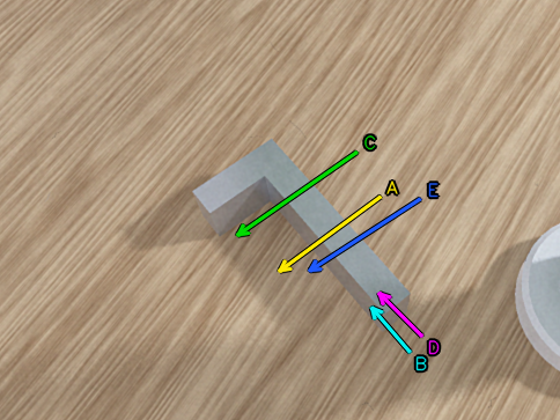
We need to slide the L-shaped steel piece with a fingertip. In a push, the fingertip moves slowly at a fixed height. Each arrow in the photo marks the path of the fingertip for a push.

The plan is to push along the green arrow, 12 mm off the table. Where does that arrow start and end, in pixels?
From (356, 152) to (238, 234)

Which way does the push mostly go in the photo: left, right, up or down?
left

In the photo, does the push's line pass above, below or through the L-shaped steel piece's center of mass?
Above it

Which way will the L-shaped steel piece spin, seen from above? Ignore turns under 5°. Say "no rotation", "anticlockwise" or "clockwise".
anticlockwise
